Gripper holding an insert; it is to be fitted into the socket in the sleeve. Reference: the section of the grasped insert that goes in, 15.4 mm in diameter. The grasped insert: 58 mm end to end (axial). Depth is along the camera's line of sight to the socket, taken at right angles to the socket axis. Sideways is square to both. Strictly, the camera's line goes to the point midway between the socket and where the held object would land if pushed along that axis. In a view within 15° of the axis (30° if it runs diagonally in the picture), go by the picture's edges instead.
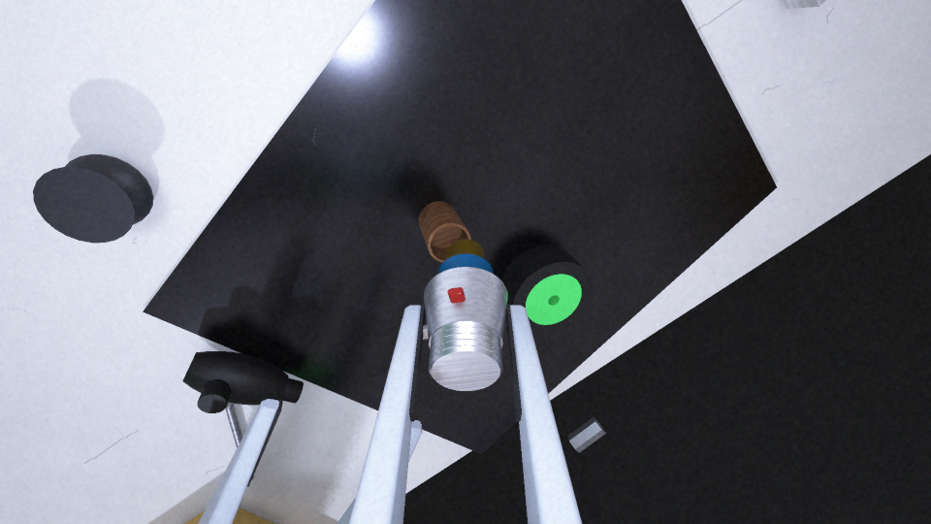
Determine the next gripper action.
Tilt the insert's tail end 17.6 degrees right and 5.3 degrees closer to the camera, pivoting on its tip. Move the insert 4.3 mm left. Then slide it straight in.
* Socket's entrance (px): (450, 243)
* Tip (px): (465, 252)
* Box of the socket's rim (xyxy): [430, 225, 468, 261]
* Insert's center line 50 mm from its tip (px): (465, 350)
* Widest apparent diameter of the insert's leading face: 35 px
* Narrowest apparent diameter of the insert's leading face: 27 px
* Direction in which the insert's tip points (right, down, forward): [0.00, -0.66, 0.76]
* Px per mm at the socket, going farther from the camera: 2.0
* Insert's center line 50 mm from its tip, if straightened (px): (504, 324)
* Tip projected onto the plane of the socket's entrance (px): (458, 239)
